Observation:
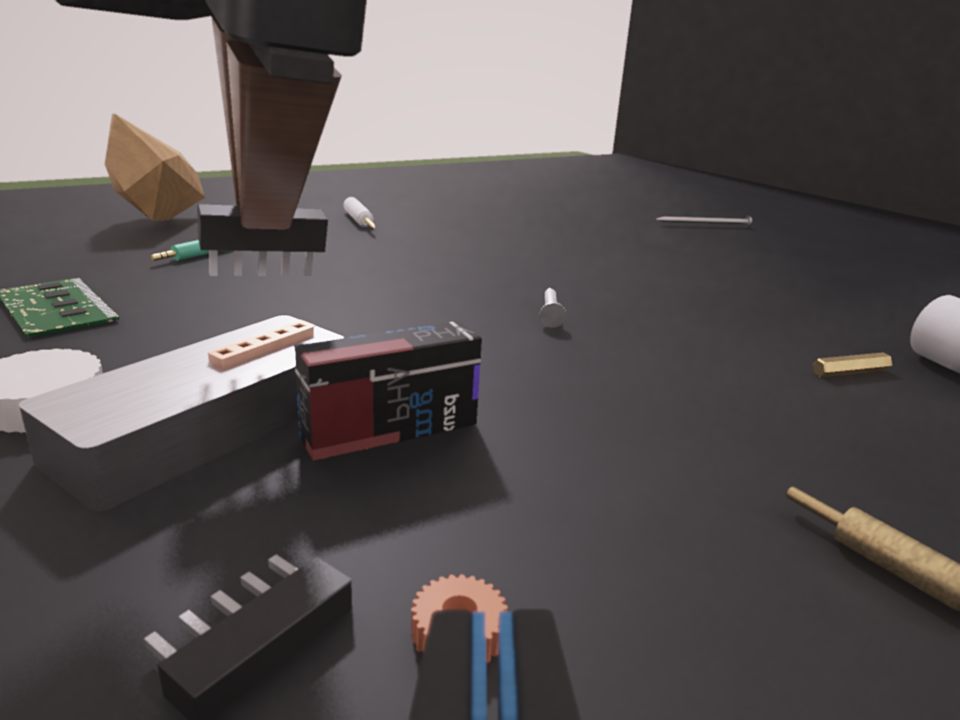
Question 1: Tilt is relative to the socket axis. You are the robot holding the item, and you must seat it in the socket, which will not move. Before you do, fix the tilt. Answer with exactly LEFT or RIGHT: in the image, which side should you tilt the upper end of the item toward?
LEFT
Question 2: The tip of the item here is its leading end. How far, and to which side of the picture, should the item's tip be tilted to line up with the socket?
6° to the right
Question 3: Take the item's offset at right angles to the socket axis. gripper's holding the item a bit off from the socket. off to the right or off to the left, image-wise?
to the right
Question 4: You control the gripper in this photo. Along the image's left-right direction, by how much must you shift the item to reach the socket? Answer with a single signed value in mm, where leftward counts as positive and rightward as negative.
+1.0 mm
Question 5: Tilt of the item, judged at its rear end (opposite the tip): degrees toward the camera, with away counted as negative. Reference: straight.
9°
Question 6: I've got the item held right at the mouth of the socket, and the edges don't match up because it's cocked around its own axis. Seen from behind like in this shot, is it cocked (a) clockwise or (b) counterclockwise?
a
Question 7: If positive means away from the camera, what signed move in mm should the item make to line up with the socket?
-8.3 mm
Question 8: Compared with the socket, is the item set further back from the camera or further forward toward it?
Further back
